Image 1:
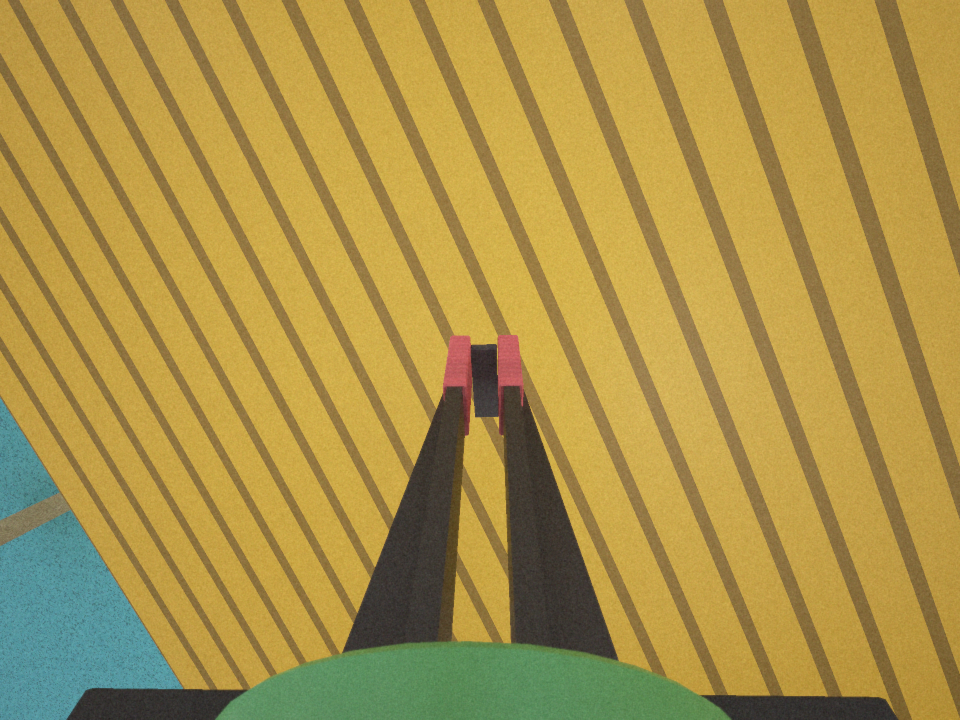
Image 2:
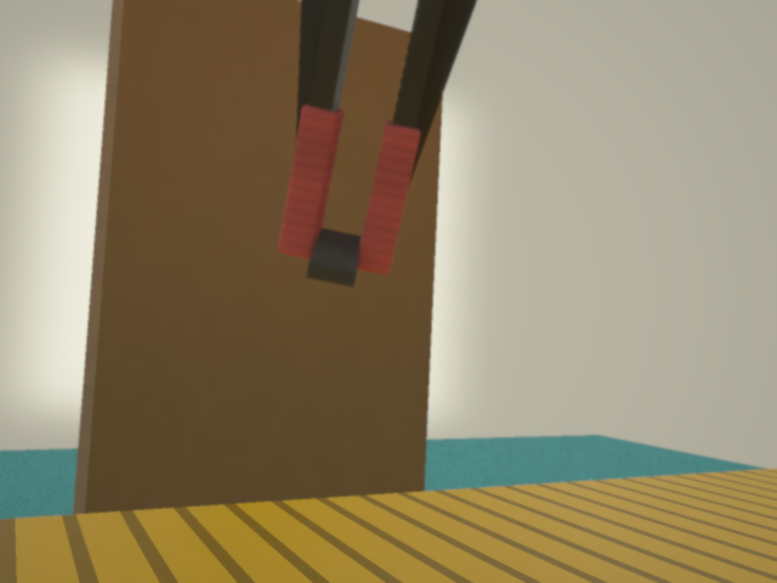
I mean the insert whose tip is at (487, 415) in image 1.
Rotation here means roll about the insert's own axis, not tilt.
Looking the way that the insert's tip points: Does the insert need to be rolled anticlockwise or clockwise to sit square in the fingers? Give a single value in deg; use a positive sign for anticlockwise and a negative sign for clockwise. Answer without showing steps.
0
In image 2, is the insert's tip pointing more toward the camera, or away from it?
Toward
